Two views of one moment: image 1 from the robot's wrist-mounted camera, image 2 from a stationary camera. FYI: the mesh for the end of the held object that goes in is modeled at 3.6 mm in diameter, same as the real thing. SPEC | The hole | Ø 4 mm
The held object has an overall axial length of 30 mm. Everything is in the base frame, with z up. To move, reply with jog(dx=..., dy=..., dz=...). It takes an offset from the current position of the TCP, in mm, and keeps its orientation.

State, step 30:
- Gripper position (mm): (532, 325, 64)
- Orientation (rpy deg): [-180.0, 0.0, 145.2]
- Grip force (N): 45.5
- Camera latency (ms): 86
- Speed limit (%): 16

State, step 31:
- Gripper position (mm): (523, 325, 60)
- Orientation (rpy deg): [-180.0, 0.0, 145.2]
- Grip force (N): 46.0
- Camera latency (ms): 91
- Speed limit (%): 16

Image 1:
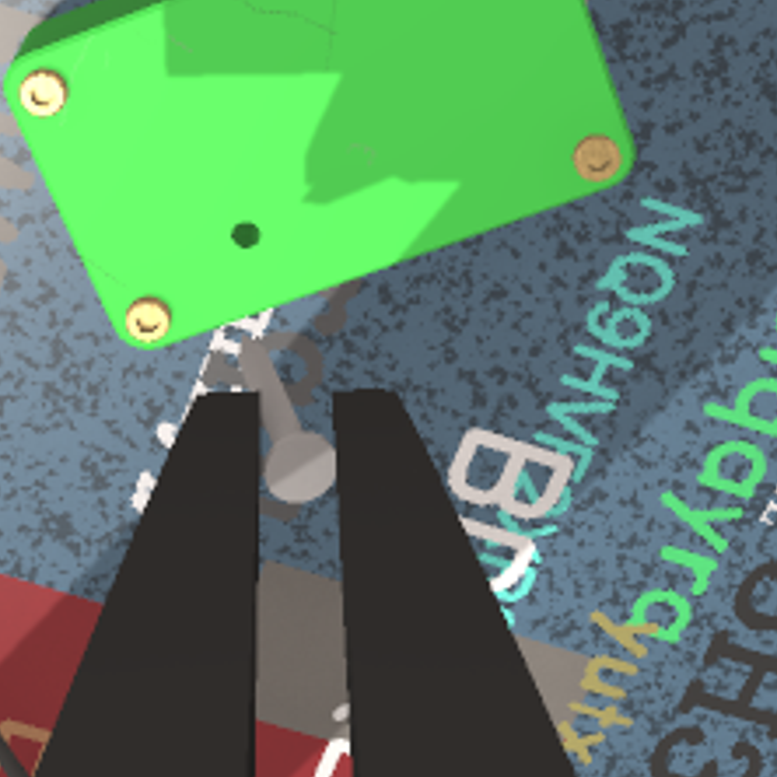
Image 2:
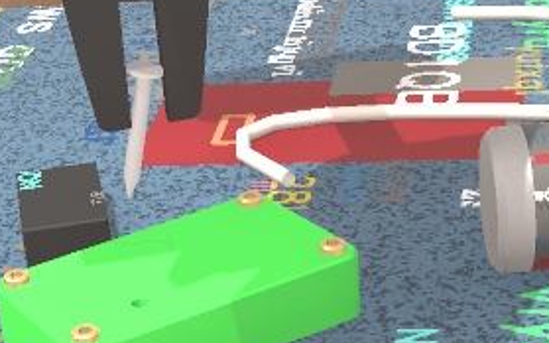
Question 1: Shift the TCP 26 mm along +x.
jog(dx=26, dy=0, dz=0)
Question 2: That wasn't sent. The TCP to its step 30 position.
jog(dx=9, dy=0, dz=4)
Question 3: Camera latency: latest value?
91 ms
